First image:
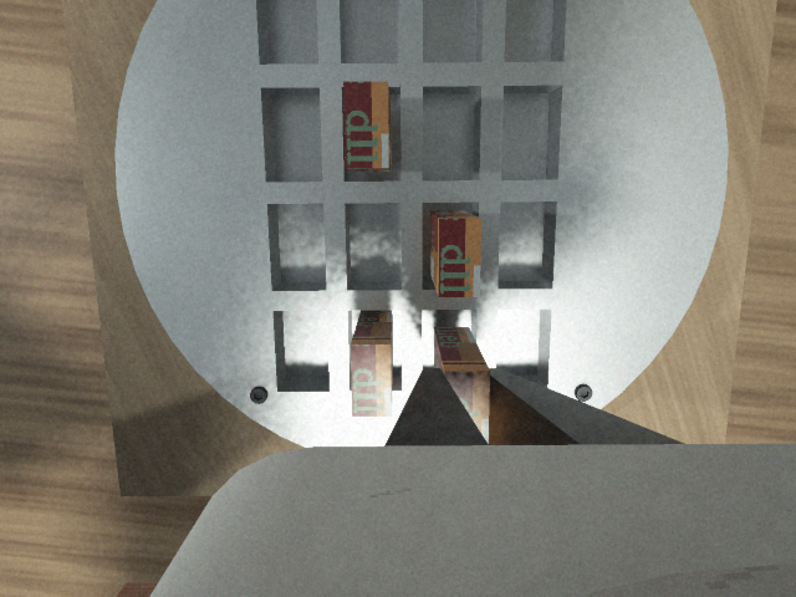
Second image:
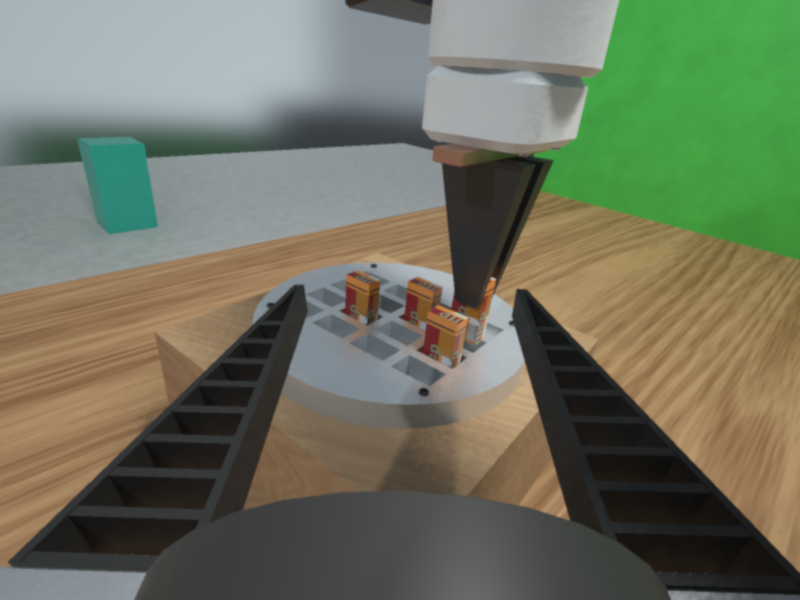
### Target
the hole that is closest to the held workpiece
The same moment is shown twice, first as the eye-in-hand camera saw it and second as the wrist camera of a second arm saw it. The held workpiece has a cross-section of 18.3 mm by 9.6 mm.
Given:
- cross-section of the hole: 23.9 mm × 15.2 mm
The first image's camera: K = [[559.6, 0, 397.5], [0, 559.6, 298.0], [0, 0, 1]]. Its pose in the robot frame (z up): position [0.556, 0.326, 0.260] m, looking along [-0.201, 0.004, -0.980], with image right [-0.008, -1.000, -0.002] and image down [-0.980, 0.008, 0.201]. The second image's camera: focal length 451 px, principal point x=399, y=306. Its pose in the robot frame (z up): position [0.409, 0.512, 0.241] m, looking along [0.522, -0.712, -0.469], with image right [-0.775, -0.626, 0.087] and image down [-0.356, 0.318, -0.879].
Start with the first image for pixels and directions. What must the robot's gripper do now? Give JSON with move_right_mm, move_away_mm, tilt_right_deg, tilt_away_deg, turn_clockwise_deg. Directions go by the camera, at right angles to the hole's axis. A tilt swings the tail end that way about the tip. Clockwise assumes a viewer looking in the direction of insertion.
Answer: {"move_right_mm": 0.1, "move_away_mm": -1.4, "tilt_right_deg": 0, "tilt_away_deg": 0, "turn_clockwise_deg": 0}
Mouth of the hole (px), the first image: x=449, y=350
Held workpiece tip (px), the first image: x=451, y=358
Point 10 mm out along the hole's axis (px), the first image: x=452, y=361
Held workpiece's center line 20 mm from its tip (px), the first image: x=458, y=383
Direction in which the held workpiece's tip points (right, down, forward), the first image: [0.00, -0.20, 0.98]
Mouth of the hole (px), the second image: x=462, y=339
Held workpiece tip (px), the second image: x=465, y=335
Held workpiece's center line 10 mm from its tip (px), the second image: x=468, y=320
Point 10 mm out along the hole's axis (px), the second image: x=464, y=324
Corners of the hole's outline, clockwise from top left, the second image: x=437, y=336, x=451, y=326, x=487, y=342, x=473, y=353
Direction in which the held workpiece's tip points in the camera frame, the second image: [-0.09, 0.88, 0.47]
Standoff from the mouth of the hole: 3.0 mm
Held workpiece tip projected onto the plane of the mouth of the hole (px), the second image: x=464, y=340
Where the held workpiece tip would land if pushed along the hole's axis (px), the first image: x=450, y=355
